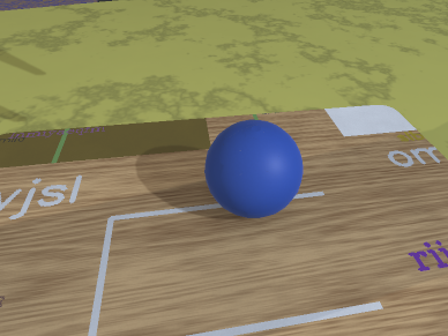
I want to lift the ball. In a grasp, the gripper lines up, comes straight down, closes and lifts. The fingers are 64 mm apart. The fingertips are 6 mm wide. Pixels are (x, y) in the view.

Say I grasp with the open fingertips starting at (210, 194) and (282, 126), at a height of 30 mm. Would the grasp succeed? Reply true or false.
true
